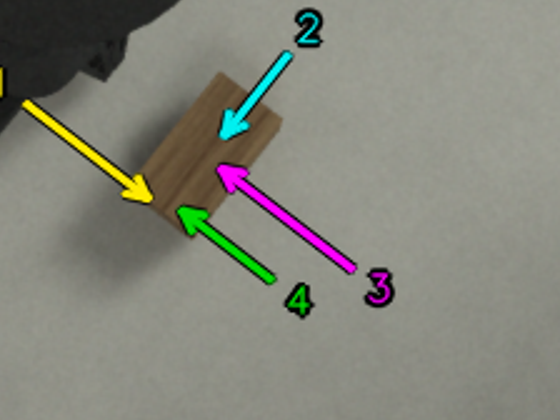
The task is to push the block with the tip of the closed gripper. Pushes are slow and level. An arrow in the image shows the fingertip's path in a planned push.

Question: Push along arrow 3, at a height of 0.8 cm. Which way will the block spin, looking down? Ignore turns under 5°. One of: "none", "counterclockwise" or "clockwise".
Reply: none

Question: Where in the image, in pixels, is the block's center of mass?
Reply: (205, 156)

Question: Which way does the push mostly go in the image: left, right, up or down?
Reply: left
